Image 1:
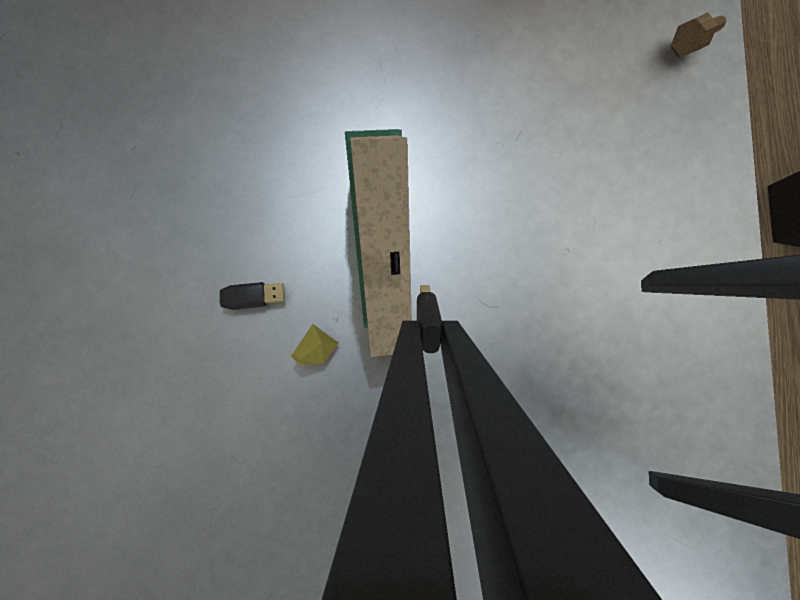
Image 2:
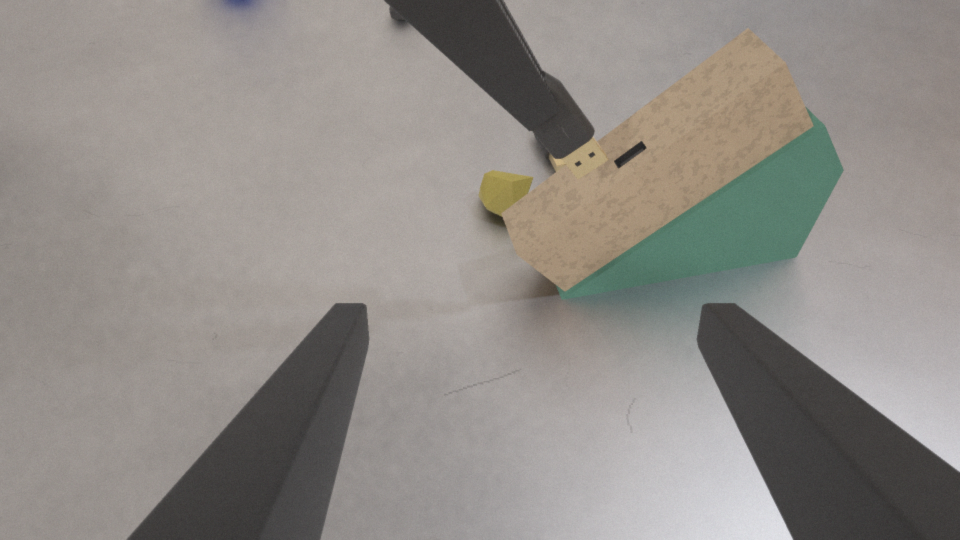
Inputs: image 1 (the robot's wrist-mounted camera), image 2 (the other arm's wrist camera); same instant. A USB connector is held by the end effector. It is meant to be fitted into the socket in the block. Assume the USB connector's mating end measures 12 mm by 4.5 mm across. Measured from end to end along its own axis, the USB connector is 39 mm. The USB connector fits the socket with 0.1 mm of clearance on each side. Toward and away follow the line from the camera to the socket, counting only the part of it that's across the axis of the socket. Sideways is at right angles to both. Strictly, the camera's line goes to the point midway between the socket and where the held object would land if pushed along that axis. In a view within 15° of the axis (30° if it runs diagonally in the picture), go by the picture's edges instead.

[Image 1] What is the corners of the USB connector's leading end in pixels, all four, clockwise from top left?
x=419, y=284, x=429, y=284, x=428, y=308, x=419, y=308

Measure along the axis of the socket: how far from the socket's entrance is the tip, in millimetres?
17.5 mm

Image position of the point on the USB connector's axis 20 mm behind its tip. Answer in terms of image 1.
x=427, y=316

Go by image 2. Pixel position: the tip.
x=591, y=166

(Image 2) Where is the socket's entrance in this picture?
x=630, y=154

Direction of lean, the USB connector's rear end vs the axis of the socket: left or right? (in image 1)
Left

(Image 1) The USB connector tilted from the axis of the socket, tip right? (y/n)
Yes

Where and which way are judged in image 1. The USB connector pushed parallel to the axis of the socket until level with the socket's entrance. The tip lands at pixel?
x=417, y=281

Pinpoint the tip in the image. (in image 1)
x=424, y=296

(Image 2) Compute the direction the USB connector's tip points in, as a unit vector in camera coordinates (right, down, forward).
[0.59, 0.54, 0.59]

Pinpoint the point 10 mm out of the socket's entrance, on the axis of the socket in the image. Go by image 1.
x=397, y=271

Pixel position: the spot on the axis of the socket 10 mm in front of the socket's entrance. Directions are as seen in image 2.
x=617, y=139

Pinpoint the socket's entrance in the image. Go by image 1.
x=395, y=263

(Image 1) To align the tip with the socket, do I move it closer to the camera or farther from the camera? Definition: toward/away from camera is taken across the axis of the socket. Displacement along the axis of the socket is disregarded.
Closer

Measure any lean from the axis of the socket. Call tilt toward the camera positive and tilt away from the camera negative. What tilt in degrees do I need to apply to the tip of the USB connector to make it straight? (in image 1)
+5°

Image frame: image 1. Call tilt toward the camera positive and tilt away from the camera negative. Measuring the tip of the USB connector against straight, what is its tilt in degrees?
-5°

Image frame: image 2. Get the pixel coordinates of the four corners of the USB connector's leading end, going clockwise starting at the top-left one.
x=575, y=172, x=605, y=152, x=609, y=160, x=578, y=180

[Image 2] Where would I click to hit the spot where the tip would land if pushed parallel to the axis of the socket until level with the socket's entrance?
x=615, y=192
